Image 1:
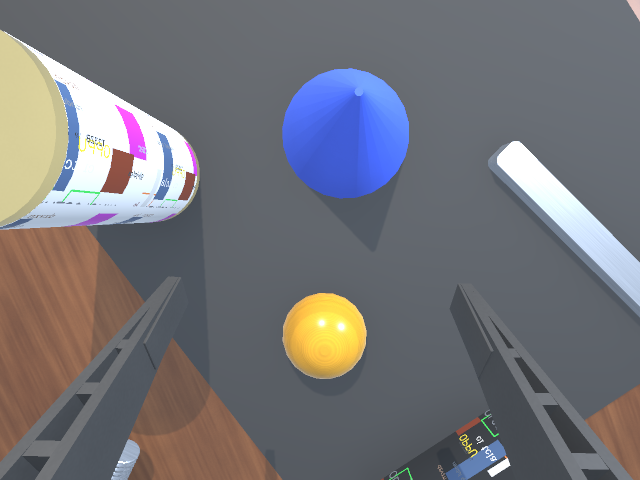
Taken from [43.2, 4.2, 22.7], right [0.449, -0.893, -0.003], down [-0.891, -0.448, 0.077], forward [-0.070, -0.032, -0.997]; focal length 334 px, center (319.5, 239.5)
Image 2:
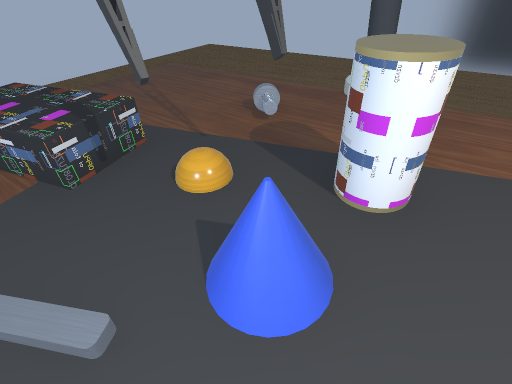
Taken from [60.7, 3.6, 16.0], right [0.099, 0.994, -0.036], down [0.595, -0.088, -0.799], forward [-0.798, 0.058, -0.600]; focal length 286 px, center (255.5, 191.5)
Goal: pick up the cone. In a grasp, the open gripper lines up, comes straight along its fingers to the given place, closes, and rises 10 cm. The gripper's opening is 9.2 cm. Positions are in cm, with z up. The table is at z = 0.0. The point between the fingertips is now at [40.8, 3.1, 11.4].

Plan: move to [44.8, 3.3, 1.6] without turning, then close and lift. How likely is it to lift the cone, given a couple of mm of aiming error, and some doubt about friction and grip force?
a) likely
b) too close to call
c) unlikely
c

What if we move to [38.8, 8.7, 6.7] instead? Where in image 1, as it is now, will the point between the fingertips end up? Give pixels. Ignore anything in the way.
[197, 254]

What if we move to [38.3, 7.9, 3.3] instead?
[226, 260]

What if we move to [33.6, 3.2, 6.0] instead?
[254, 389]

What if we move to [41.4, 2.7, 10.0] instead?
[336, 274]

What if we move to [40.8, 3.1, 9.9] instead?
[319, 284]

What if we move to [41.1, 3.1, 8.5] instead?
[322, 270]

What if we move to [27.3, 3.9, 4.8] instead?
[200, 467]

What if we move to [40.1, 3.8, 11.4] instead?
[290, 301]
